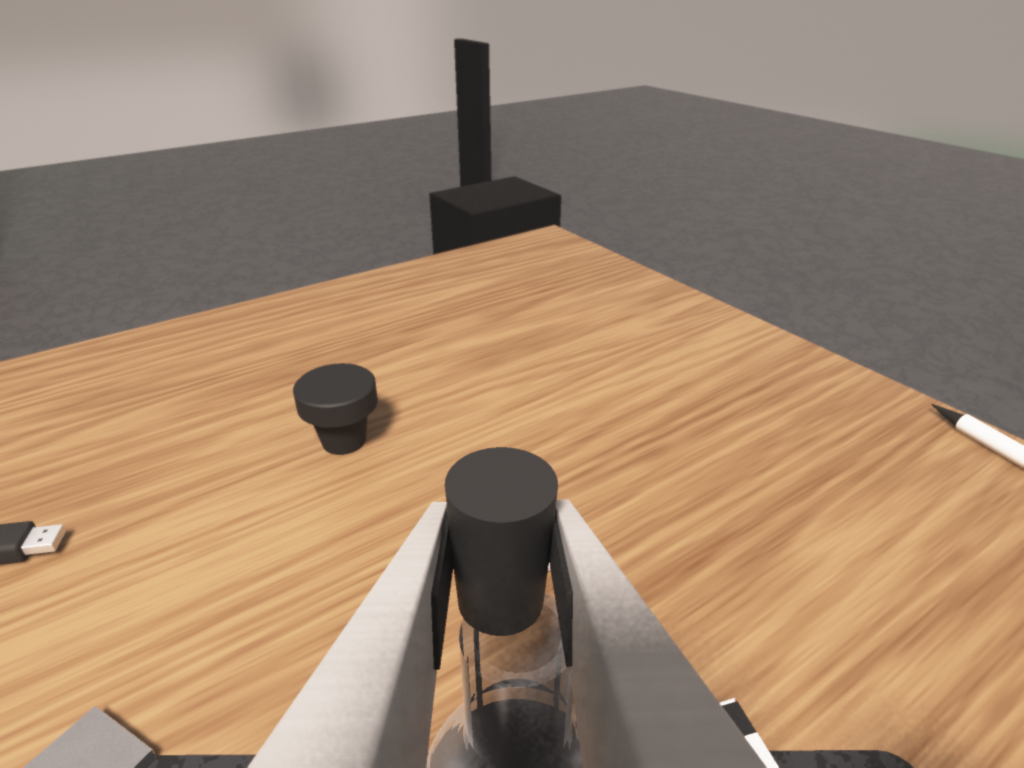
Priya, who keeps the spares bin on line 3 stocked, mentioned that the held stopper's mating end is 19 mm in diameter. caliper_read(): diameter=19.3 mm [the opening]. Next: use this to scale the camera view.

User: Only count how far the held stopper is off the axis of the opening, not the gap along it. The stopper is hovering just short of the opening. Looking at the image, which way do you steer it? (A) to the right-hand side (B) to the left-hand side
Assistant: A
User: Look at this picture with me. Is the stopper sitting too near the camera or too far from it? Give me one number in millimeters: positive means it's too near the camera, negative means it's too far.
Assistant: +2 mm
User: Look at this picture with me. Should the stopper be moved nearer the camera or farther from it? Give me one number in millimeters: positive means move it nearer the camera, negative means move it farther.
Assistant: -2 mm
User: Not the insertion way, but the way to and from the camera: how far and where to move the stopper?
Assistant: 2 mm farther from the camera
